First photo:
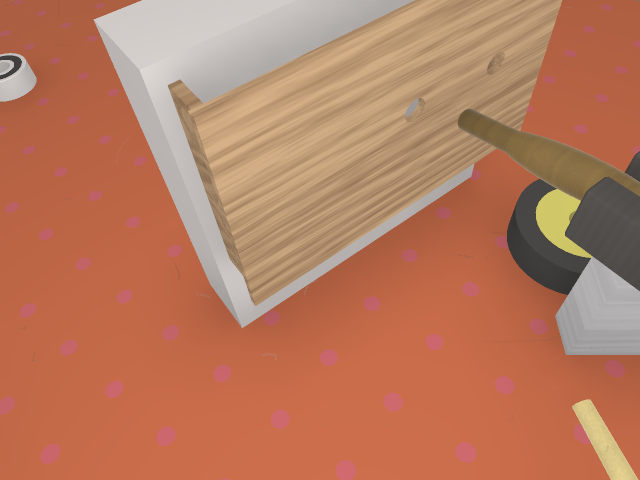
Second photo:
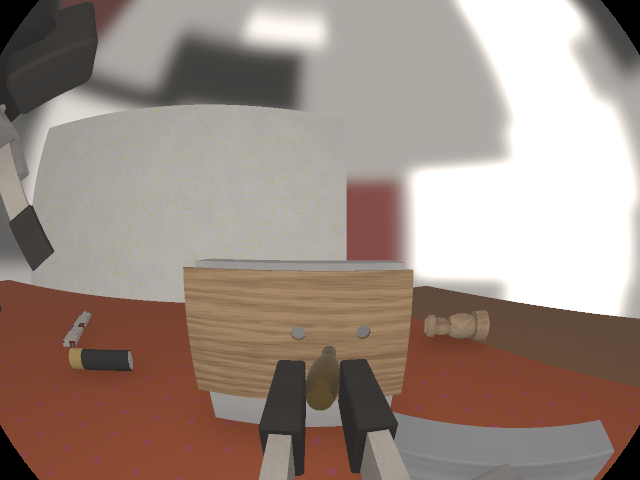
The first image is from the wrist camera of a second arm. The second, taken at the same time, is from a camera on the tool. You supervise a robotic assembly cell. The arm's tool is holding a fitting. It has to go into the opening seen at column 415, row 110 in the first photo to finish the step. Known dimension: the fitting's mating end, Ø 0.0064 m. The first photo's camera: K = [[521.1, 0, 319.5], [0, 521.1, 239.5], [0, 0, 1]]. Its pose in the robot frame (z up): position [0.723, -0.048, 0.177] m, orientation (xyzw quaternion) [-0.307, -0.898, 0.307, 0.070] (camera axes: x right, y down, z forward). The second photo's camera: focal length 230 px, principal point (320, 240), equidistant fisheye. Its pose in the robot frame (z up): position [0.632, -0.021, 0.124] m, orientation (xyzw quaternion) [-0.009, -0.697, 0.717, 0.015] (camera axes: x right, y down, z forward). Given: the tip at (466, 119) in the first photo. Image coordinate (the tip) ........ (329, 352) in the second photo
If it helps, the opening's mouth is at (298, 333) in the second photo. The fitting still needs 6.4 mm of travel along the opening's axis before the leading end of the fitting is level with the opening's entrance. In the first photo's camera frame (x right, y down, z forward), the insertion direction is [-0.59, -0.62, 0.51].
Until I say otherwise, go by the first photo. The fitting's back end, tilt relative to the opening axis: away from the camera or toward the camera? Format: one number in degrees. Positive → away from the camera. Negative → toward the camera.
-15
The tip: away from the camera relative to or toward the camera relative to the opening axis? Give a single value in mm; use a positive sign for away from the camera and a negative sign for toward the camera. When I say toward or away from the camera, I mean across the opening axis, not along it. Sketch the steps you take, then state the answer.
The first photo: tip at (466, 119), opening at (415, 110)
The second photo: tip at (329, 352), opening at (298, 333)
Let g be the gap along the axis, d the offset away from the first photo's camera, and s the offset downward in the first photo
s ≈ -5.9 mm
In the first photo it looks 13.5 mm out along the axis: 0.85 g + 0.53 d + 0.01 s = 13.5
In the second photo it looks 15.7 mm across the axis (right is positive): 0.78 d - 0.62 s = 15.7
Solving: g = 6.3 mm, d = 15.4 mm
Answer: 15.4
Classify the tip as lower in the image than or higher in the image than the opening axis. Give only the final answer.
Higher
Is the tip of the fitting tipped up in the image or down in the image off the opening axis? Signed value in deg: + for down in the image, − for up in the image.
5
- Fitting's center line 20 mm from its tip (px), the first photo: (517, 144)
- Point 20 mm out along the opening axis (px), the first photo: (468, 149)
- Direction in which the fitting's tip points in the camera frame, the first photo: [-0.47, -0.50, 0.73]
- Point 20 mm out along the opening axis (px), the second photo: (295, 351)
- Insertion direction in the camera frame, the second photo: [-0.03, 0.03, 1.00]
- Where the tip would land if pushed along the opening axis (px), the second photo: (328, 346)
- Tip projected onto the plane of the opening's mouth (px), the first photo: (450, 108)
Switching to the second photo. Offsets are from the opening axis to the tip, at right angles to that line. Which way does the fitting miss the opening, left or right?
right
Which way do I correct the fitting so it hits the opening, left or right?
left
